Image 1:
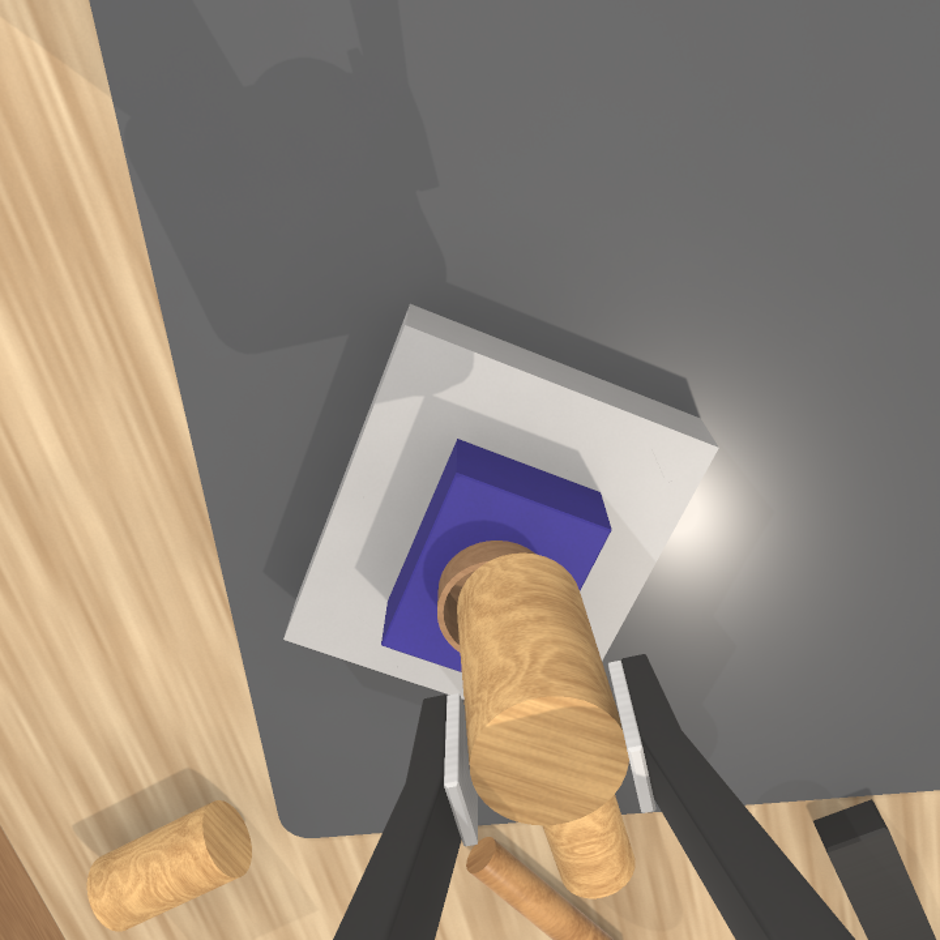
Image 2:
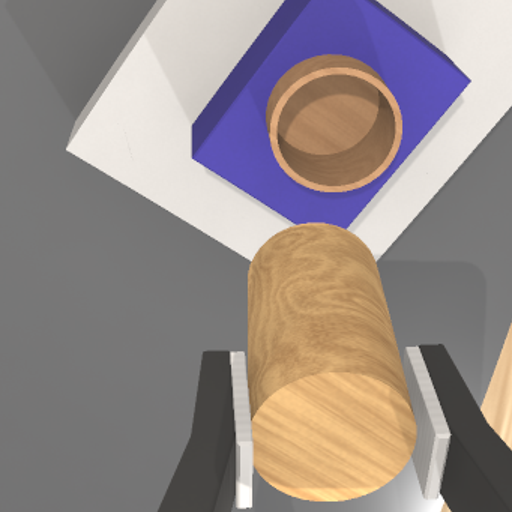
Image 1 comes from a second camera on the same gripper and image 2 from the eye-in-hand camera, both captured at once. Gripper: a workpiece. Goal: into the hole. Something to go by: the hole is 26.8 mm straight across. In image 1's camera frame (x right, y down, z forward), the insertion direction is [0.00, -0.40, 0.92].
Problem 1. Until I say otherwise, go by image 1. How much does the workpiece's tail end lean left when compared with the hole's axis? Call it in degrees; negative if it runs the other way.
-3
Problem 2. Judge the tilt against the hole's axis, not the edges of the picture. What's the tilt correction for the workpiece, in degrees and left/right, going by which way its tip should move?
3° right
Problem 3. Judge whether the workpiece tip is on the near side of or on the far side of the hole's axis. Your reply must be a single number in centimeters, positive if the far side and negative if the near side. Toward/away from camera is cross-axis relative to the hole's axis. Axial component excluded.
-2.1
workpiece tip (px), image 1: (519, 608)
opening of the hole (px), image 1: (497, 613)
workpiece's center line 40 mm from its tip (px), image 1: (543, 730)
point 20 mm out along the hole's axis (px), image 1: (499, 659)
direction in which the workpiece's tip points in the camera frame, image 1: [-0.05, -0.39, 0.92]
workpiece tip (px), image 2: (313, 281)
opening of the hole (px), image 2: (336, 131)
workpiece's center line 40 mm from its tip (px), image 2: (328, 407)
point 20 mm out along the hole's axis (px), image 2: (351, 166)
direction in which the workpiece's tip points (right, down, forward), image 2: [0.04, -0.55, 0.83]
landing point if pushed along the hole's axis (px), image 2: (296, 211)
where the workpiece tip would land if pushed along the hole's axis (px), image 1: (513, 537)
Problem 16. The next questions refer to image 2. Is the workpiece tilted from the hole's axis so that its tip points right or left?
right
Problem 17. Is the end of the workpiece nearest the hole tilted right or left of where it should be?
right
